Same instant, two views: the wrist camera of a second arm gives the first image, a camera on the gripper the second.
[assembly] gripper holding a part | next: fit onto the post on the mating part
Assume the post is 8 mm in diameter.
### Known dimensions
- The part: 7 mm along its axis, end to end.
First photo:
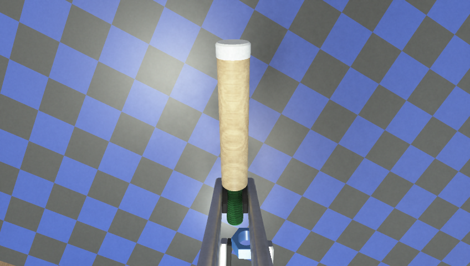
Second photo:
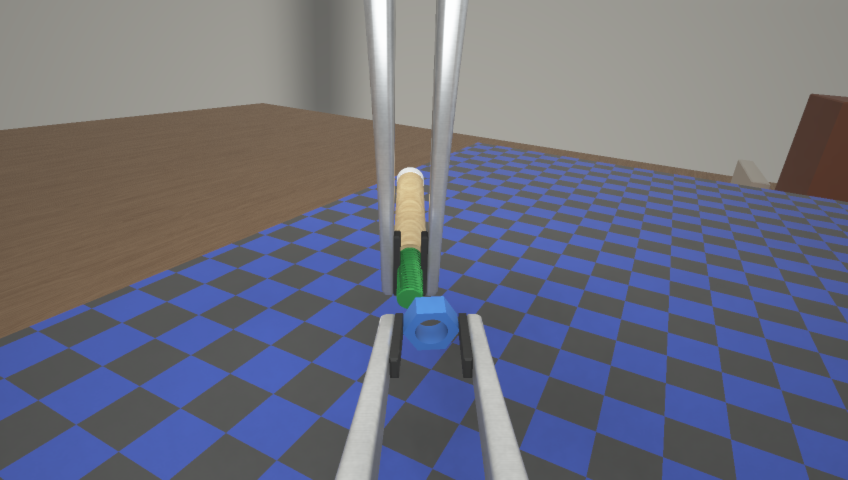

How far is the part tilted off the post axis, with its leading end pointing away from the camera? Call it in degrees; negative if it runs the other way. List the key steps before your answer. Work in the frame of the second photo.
Leading end at [429, 314]
10 mm back along its center line: [432, 340]
If it were straight, that would be at [430, 340]
The difference has a component of 0.0 px nearer to the camera
At about 2.85 px/mm, that's 0.0 / 2.85 = 0.0 mm
Its tail end leans asin(0.0 / 10) = 0° that way
Answer: 0
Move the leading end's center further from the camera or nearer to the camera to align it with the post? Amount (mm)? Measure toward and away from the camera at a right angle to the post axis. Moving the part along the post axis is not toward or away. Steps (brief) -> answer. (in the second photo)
The second photo: leading end at [429, 314], post at [409, 299]
The first photo: leading end at [246, 237], post at [235, 219]
Let g be the gap along the axis, d the offset away from the second photo's camera, and s the offset to the right in the second photo
s ≈ 5.4 mm
In the second photo it looks 4.0 mm out along the axis: 0.64 g + 0.77 d - 0.02 s = 4.0
In the first photo it looks 8.4 mm out along the axis: 0.69 g - 0.73 d + 0.04 s = 8.4
Solving: g = 9.3 mm, d = -2.4 mm
Answer: Further, 2.4 mm
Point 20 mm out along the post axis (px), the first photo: [235, 248]
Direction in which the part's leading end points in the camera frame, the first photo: [-0.05, -0.88, -0.47]
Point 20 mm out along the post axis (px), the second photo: [409, 350]
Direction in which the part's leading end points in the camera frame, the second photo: [-0.06, -0.54, 0.84]
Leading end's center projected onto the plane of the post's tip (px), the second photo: [428, 292]
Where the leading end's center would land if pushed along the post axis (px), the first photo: [246, 223]
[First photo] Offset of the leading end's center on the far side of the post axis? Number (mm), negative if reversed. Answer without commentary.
-2.5
